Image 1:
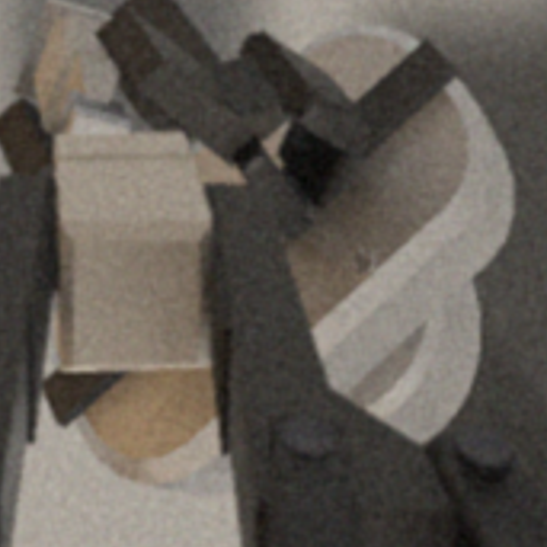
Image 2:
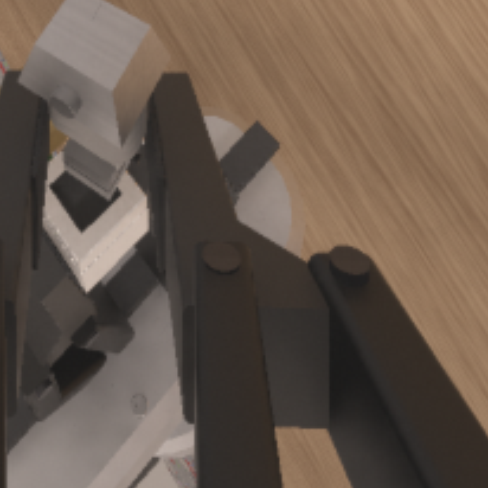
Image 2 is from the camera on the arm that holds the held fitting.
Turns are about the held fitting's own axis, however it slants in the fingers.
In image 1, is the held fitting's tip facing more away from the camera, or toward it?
Toward

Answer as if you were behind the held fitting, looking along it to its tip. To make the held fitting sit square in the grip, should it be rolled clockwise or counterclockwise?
Counterclockwise

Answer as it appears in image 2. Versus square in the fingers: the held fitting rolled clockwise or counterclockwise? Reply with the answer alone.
Clockwise
